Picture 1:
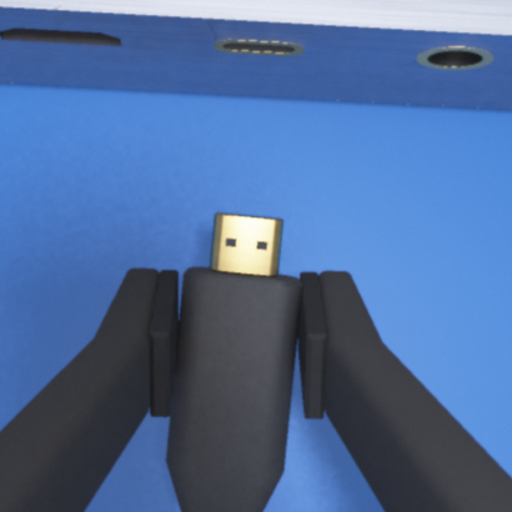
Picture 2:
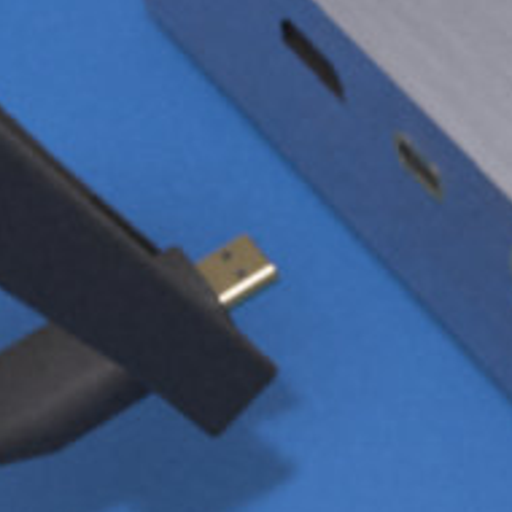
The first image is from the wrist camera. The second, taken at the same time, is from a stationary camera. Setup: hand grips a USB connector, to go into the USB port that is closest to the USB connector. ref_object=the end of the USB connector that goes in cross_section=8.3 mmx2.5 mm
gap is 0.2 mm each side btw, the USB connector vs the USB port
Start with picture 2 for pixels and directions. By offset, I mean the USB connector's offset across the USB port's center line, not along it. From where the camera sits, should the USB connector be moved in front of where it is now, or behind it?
in front
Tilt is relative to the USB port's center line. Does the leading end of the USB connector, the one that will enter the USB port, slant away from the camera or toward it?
toward
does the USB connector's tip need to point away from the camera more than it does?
yes
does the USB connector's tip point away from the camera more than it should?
no
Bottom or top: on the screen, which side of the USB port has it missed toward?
bottom
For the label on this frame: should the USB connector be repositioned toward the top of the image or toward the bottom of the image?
Top
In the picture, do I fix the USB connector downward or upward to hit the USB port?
Fix it upward in the picture.
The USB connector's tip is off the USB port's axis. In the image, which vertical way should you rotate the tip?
Down
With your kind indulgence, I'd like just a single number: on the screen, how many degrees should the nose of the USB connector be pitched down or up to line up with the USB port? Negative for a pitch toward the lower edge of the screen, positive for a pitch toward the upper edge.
-7.8°
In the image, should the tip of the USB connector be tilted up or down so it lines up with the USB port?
down
